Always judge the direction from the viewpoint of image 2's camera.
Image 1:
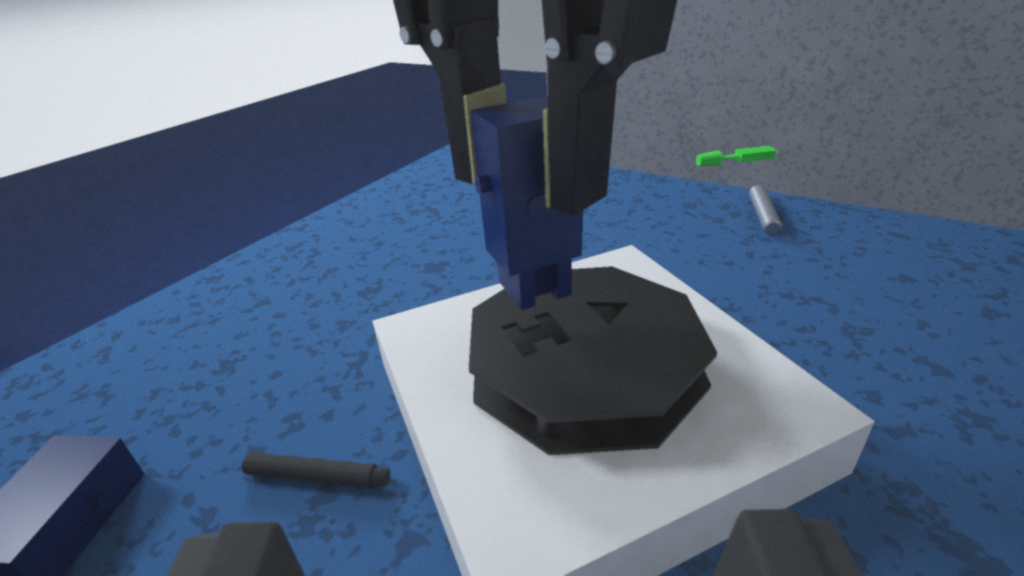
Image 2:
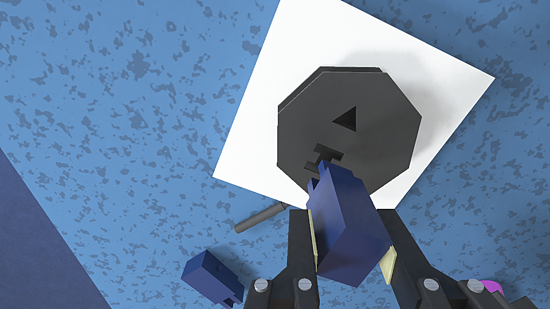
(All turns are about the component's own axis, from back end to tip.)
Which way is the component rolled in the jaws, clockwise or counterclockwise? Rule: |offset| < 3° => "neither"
clockwise
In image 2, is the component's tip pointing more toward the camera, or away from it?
away
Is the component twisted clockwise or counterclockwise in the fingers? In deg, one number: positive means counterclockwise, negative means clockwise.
-24
